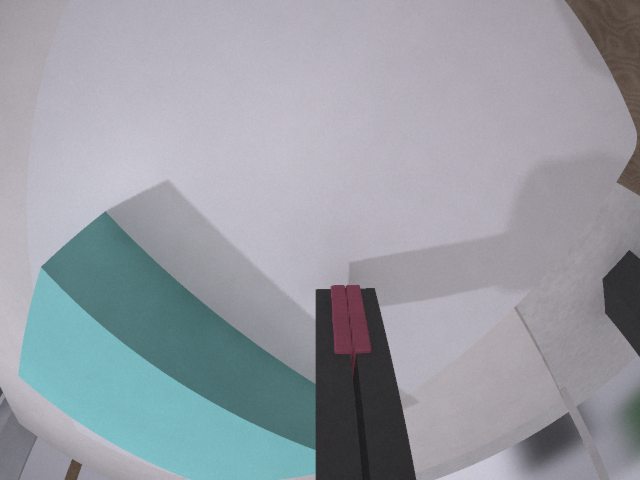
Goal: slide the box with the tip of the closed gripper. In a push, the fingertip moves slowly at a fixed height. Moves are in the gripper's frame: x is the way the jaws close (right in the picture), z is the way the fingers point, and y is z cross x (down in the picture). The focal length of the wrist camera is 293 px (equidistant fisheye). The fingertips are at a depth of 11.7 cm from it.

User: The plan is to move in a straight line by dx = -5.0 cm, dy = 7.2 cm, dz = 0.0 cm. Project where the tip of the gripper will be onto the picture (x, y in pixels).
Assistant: (252, 395)

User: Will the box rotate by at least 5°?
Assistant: Yes.

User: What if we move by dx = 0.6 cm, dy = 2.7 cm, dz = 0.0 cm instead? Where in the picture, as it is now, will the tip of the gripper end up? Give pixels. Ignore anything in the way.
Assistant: (353, 350)

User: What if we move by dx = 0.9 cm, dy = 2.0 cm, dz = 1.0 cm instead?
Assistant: (359, 324)
